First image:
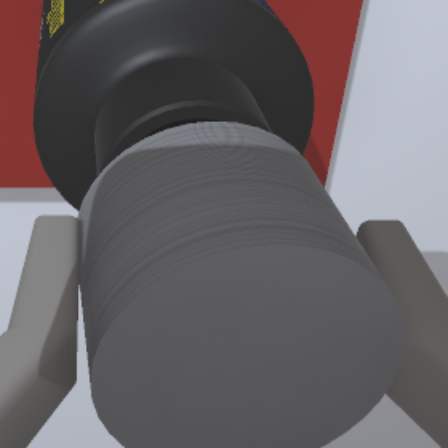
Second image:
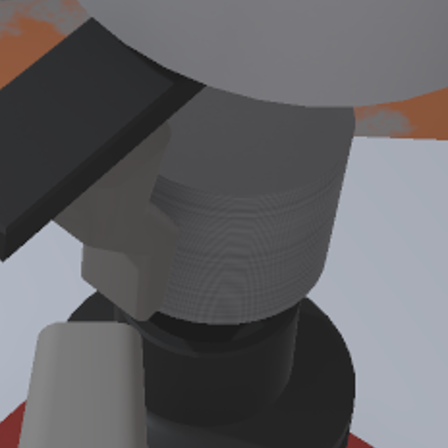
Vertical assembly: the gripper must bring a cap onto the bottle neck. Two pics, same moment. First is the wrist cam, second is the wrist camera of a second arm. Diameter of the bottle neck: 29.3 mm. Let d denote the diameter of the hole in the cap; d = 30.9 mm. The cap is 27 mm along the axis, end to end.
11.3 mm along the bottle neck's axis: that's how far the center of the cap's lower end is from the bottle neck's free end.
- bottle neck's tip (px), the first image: (192, 188)
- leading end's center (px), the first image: (199, 231)
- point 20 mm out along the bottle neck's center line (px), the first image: (214, 266)
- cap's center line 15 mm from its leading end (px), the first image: (224, 302)
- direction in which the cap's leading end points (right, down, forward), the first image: [-0.09, -0.53, 0.85]
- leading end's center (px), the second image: (210, 238)
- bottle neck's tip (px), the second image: (207, 284)
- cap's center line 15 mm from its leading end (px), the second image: (220, 167)
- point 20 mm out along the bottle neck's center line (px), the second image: (213, 195)
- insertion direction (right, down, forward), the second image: [0.01, 0.69, 0.72]
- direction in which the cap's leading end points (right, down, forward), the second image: [-0.04, 0.70, 0.71]
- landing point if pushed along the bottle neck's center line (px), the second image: (206, 287)
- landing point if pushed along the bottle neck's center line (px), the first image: (187, 190)

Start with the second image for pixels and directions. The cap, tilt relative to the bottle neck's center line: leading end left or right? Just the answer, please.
left

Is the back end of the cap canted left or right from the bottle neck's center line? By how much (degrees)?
3.2° right

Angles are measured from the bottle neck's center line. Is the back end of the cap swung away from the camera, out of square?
Yes

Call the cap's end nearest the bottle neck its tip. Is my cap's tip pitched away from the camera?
No.

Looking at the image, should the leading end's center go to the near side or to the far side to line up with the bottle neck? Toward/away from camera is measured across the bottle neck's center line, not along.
far side

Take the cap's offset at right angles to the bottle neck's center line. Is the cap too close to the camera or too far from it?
Too close
